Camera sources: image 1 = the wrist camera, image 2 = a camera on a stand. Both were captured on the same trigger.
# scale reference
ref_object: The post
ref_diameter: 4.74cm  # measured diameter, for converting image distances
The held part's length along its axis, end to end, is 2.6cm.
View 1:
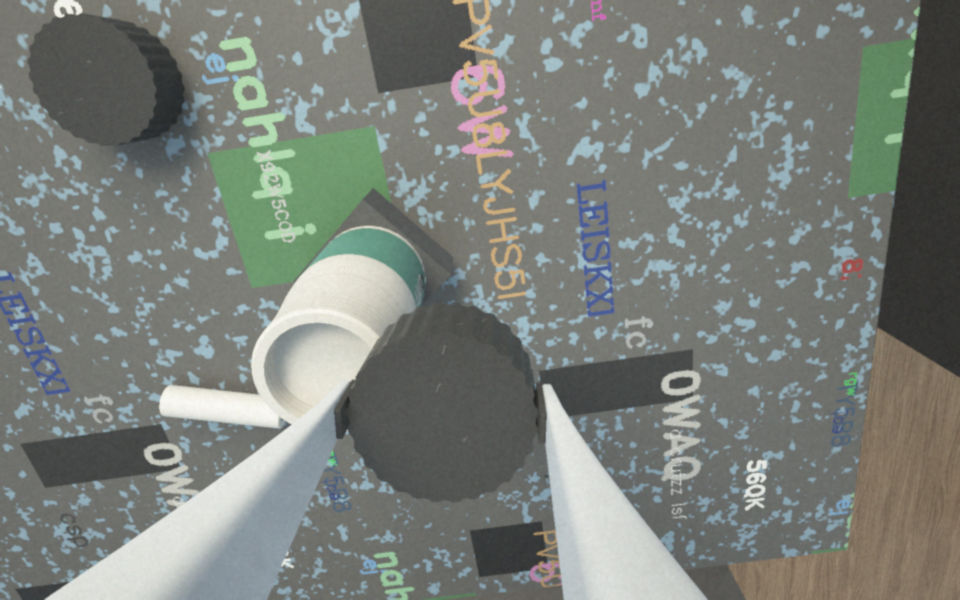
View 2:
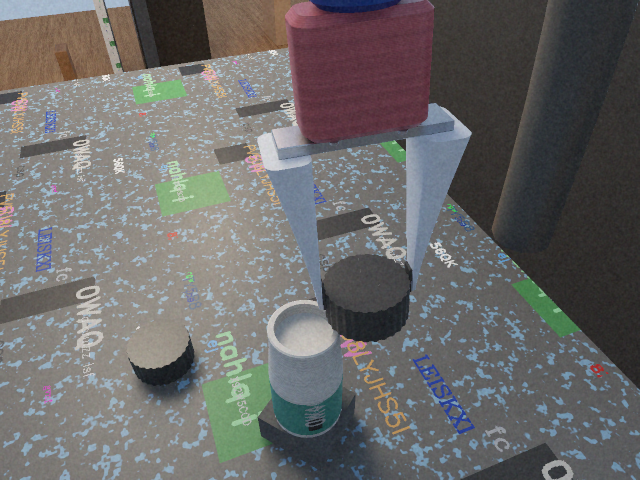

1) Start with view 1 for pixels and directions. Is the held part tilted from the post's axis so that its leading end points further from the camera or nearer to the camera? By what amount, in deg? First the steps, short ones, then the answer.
Leading end at [450, 381]
20 mm back along its center line: [443, 411]
If it were straight, that would be at [447, 416]
The difference has a component of 3.7 px nearer to the camera
At about 2.96 px/mm, that's 3.7 / 2.96 = 1.2 mm
Its rear end leans asin(1.2 / 20) = 3° that way, so its leading end points further from the camera
So: 3° further
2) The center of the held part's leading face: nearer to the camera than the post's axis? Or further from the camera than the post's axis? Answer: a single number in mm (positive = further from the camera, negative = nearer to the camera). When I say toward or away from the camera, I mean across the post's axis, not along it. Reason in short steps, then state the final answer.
View 1: leading end at [450, 381], post at [323, 375]
View 2: leading end at [366, 310], post at [303, 326]
Let g be the gap along the axis, d the offset away from view 1's camera, and s the offset to the right in view 1
s ≈ 40.2 mm
In view 1 it looks -14.7 mm out along the axis: 0.55 g + 0.82 d - 0.16 s = -14.7
In view 2 it looks 8.1 mm out along the axis: 0.62 g - 0.77 d - 0.12 s = 8.1
Solving: g = 4.5 mm, d = -13.1 mm
So: -13.1
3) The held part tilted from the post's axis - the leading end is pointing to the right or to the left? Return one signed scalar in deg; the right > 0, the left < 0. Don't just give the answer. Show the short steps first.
Leading end at [450, 381]
20 mm back along its center line: [443, 411]
If it were straight, that would be at [447, 416]
The difference has a component of 5.0 px to the left
At about 3.42 px/mm, that's 5.0 / 3.42 = 1.5 mm
Its rear end leans asin(1.5 / 20) = 4° that way, so its leading end points to the right
So: 4
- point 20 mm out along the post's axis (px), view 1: [306, 409]
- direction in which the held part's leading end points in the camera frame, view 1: [0.04, -0.30, 0.95]
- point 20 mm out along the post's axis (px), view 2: [302, 306]
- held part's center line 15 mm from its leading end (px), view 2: [366, 293]
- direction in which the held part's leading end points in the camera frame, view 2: [0.08, 0.79, 0.61]
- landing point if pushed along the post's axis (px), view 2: [366, 314]
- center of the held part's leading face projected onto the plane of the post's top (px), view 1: [450, 374]
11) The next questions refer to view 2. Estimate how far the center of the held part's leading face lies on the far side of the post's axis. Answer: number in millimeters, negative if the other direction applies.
10.9
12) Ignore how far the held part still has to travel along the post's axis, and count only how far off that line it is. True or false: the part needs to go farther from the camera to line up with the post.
False
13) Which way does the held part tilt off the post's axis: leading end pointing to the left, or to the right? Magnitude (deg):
4° right
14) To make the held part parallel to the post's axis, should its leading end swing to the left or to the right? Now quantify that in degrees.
4° left
